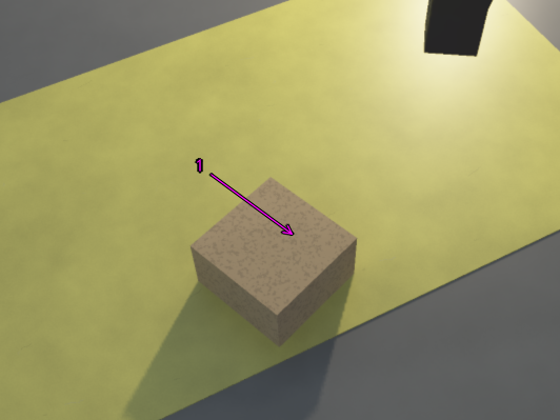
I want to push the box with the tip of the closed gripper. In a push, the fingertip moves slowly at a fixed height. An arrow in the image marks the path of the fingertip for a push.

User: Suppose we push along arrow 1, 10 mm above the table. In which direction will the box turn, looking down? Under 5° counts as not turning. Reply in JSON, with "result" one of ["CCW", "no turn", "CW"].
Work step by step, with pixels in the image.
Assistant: The push goes from (211, 174) to (291, 233).
In the image, it goes mostly right.
The center of mass is at (274, 260). Projected to the push's height, it's at (275, 268).
The push's line passes above the center of mass.
Pushing right, above the center of mass, turns it clockwise.
Answer: {"result": "CW"}
